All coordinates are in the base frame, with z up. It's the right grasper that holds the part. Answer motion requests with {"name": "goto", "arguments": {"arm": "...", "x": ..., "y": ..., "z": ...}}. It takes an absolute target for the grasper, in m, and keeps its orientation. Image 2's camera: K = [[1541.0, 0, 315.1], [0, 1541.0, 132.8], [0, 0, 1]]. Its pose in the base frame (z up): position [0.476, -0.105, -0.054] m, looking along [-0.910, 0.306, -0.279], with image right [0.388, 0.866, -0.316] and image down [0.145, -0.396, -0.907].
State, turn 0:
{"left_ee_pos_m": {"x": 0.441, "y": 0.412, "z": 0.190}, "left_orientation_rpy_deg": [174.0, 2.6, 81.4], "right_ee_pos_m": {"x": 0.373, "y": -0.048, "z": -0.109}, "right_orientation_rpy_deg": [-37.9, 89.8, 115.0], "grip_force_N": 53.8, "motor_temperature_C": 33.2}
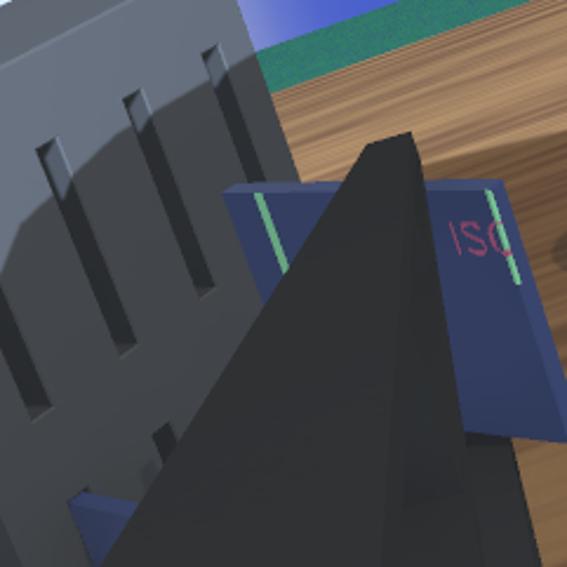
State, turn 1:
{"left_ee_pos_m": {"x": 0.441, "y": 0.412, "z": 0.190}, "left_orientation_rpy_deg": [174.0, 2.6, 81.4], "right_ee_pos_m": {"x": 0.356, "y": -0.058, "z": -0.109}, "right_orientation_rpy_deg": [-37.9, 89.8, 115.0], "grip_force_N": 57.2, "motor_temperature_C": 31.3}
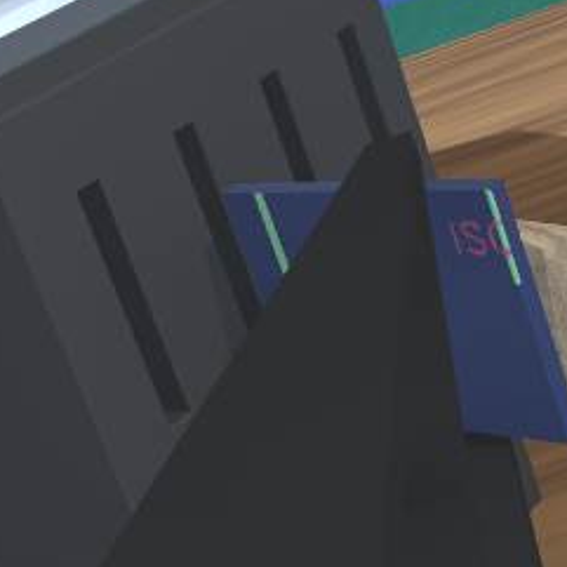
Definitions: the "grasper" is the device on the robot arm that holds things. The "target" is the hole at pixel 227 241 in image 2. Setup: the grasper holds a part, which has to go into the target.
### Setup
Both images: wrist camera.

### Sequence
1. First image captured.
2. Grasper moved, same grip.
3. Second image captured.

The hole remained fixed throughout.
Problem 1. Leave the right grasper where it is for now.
{"name": "goto", "arguments": {"arm": "right", "x": 0.356, "y": -0.058, "z": -0.109}}
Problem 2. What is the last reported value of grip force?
57.2 N
